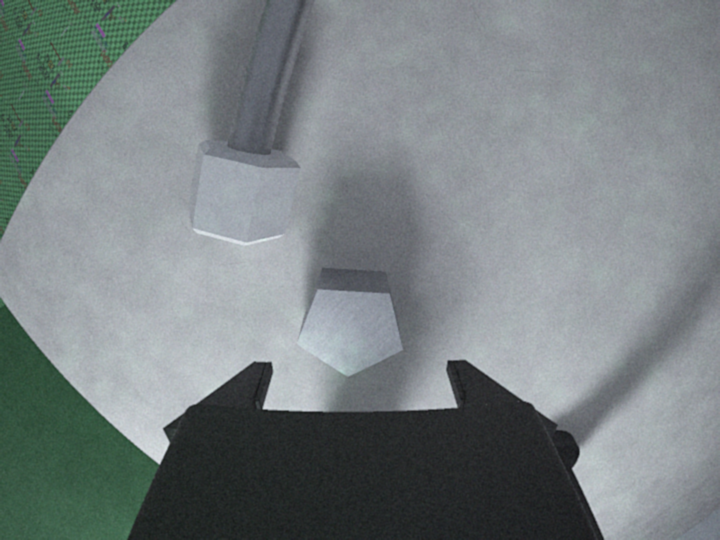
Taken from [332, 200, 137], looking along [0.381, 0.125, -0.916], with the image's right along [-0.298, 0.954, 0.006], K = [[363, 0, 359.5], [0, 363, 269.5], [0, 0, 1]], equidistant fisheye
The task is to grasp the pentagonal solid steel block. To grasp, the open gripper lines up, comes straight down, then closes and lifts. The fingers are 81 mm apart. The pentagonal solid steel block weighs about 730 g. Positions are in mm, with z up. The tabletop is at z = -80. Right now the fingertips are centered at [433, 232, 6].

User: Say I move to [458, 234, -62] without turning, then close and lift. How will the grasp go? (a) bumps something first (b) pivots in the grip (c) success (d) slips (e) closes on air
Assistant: c

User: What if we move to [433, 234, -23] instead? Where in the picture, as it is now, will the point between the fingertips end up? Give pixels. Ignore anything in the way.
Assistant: [362, 333]

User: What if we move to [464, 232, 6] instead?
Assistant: [341, 411]
